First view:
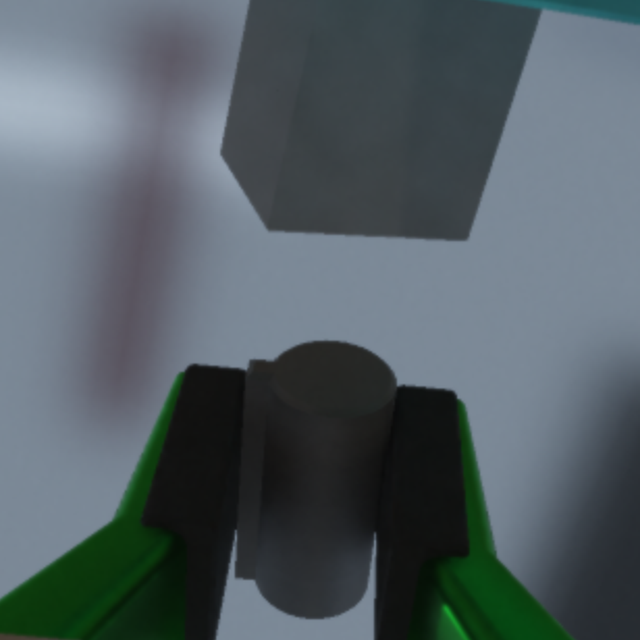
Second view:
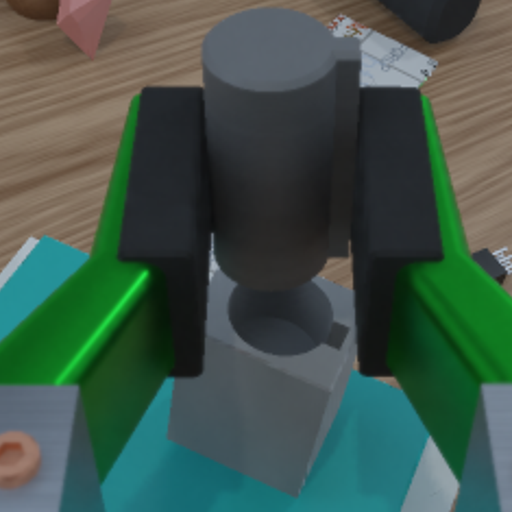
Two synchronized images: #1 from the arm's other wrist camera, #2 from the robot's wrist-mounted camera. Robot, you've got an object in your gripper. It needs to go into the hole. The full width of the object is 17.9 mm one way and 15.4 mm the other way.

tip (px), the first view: (333,372)
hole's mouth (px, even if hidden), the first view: (340,199)
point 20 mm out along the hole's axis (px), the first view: (302,345)
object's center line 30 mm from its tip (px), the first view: (313,557)
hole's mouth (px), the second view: (280,311)
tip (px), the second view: (271,251)
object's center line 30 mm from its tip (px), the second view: (270,71)
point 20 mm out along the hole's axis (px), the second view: (301,224)
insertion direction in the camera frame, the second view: [-0.16, 0.67, 0.73]
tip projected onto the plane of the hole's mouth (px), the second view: (253,337)
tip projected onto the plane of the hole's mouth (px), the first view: (374,225)

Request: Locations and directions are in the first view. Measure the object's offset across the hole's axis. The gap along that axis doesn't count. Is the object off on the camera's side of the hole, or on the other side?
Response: the camera's side

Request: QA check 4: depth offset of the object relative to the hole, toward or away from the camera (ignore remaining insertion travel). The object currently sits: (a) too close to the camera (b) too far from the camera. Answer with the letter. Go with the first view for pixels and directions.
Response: a

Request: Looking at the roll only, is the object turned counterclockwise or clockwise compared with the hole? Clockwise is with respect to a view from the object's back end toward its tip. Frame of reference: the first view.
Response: counterclockwise

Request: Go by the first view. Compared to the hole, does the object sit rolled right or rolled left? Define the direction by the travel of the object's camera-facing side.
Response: left

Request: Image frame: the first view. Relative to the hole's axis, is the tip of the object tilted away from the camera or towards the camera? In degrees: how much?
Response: towards, 4 degrees

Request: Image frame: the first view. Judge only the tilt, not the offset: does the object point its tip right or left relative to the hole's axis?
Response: left

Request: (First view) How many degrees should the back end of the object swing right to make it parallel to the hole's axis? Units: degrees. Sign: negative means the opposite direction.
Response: -8

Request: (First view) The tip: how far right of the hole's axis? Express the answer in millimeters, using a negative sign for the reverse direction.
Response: 4.4

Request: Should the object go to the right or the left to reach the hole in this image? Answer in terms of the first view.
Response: The left

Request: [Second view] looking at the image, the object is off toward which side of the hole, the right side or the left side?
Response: the left side

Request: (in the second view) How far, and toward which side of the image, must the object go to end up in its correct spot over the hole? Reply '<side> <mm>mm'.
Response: right 3.1mm
